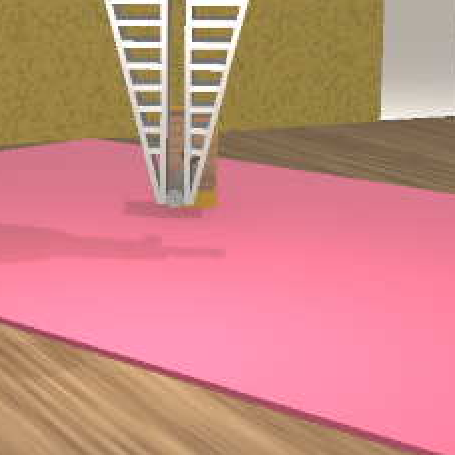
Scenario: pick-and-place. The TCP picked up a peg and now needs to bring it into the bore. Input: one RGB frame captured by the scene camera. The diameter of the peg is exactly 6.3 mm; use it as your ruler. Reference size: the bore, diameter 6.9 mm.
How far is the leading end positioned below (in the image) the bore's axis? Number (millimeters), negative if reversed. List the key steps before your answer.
Leading end at (181, 176), bore at (190, 156)
Gap along the axis ≈ 37.5 mm
Pushed straight in, it lands at (184, 160)
Its miss has a component of 4.4 px down in the image
Scale that way ≈ 2.42 px/mm
Offset = 4.4 / 2.42 = 1.8 mm
Final answer: 1.8
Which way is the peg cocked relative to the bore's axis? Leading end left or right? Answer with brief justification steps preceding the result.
Leading end at (181, 176)
30 mm back along its center line: (176, 192)
If it were straight, that would be at (178, 191)
The difference has a component of 2.7 px left
At about 2.79 px/mm, that's 2.7 / 2.79 = 1.0 mm
Its rear end leans asin(1.0 / 30) = 2° that way, so its leading end points right
Final answer: Right
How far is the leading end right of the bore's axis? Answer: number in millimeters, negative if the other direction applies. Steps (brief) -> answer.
Leading end at (181, 176), bore at (190, 156)
Gap along the axis ≈ 37.5 mm
Pushed straight in, it lands at (184, 160)
Its miss has a component of 5.8 px left
Scale that way ≈ 2.46 px/mm
Offset = 5.8 / 2.46 = 2.4 mm
Final answer: -2.4
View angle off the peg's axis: 12°
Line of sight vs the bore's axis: 9°
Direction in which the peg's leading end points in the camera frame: [0.15, -0.15, 0.98]
